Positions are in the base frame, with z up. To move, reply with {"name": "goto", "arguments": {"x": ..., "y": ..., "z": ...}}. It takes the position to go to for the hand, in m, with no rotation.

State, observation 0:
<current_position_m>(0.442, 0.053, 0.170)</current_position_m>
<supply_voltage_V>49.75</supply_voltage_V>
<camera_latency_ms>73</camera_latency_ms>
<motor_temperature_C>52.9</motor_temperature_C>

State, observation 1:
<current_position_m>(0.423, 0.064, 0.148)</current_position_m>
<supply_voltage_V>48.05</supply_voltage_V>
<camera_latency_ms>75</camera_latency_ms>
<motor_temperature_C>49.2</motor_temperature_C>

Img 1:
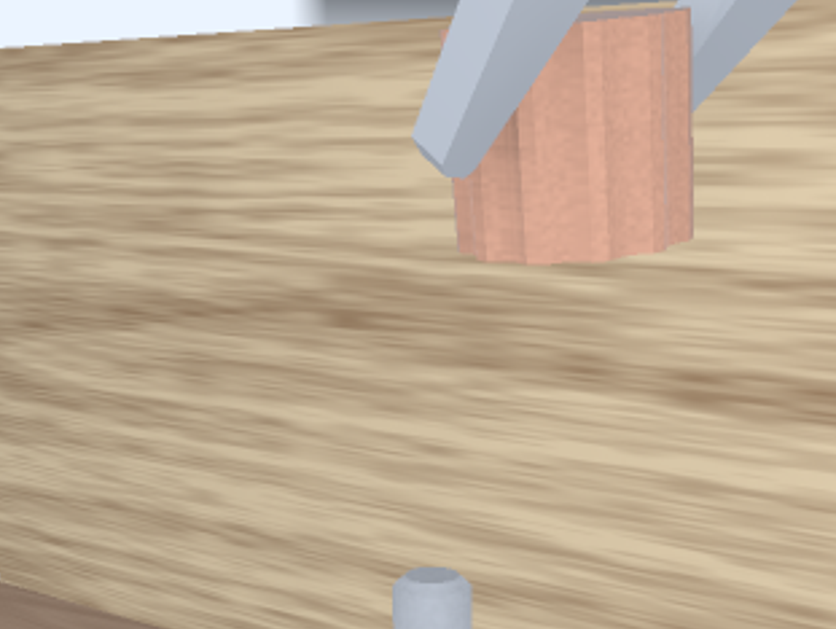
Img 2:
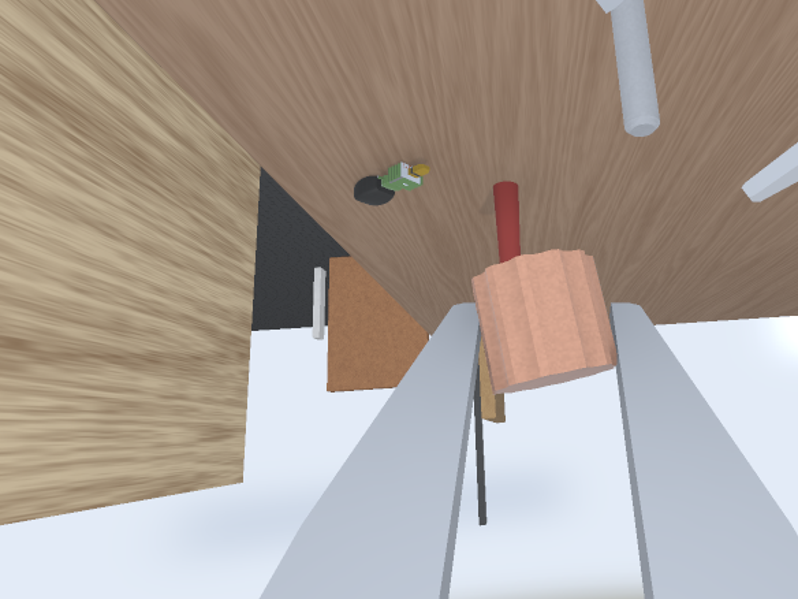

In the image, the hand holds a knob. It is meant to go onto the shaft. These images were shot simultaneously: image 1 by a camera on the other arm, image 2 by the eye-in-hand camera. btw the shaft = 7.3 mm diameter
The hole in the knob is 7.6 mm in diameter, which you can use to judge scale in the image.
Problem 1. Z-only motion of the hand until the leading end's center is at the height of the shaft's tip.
{"name": "goto", "arguments": {"x": 0.423, "y": 0.064, "z": 0.119}}
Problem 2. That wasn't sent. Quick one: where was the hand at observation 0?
(0.442, 0.053, 0.170)
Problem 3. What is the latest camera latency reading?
75 ms
